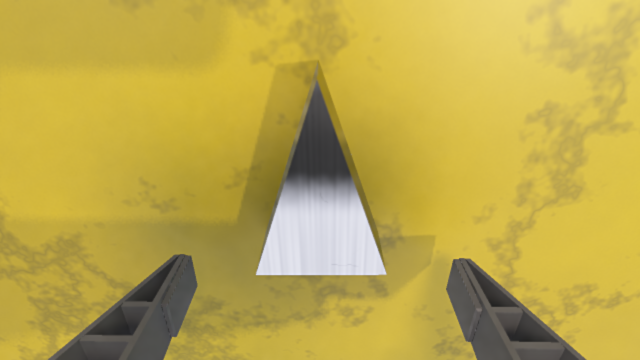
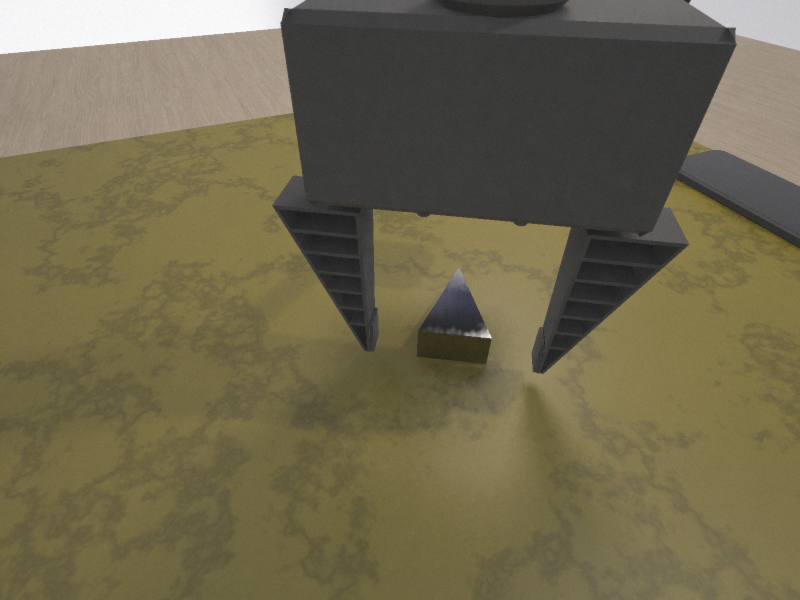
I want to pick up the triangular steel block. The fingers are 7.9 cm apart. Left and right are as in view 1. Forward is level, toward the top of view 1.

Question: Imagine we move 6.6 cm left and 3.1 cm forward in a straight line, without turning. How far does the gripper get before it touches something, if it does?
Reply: About 2.4 cm
